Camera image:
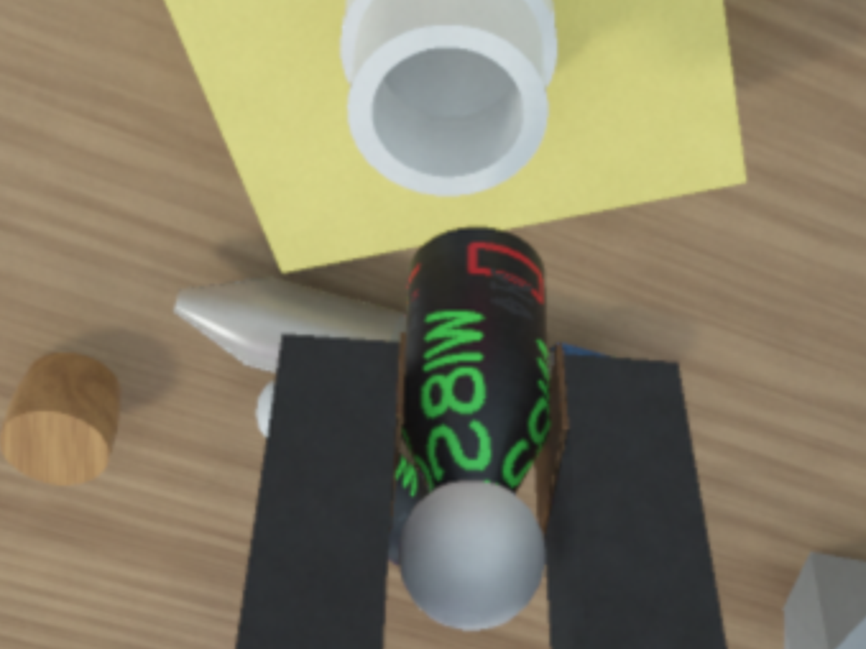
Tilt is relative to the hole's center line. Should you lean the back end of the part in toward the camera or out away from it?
toward
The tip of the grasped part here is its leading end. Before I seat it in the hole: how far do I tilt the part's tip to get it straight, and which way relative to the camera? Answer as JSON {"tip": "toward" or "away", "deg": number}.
{"tip": "away", "deg": 5}
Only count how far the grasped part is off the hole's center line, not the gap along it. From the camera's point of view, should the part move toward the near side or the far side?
Toward the near side.
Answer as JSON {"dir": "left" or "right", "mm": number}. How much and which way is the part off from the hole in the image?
{"dir": "right", "mm": 3.9}
